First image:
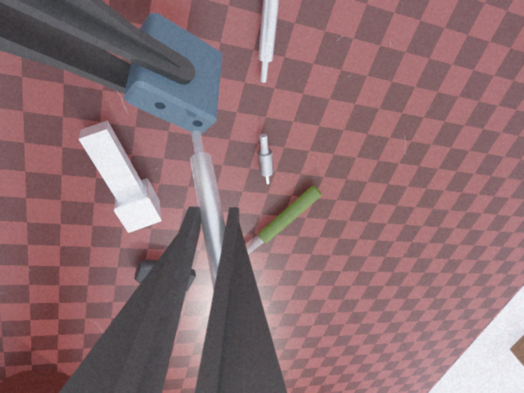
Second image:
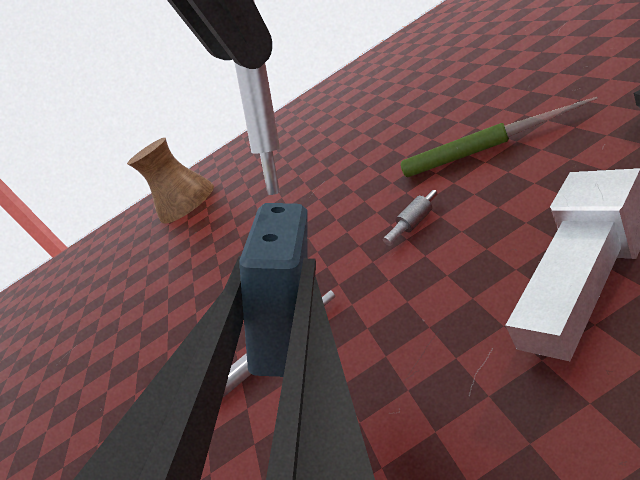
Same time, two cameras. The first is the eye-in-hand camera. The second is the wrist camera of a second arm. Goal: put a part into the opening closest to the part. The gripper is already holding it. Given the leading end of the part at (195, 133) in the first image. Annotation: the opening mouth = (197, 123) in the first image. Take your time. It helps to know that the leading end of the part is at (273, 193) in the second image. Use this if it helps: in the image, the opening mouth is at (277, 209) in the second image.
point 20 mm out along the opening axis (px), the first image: (193, 158)
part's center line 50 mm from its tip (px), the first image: (214, 227)
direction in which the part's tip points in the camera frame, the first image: [-0.23, -0.86, 0.46]
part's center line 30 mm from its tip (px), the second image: (257, 103)
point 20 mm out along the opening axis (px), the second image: (276, 155)
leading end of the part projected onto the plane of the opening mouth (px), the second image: (274, 210)
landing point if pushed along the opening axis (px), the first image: (197, 121)
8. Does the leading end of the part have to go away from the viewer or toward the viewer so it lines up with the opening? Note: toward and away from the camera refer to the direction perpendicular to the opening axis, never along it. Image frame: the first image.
away
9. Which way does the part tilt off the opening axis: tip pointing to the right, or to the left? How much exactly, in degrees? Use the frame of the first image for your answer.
left, 13.9°
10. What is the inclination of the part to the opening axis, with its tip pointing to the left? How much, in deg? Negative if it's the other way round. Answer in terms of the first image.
+13.9
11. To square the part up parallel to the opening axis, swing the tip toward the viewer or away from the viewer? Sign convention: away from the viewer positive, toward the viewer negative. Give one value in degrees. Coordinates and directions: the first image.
-3.9
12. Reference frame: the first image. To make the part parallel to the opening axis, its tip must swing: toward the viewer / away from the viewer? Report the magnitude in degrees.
toward, 3.9°
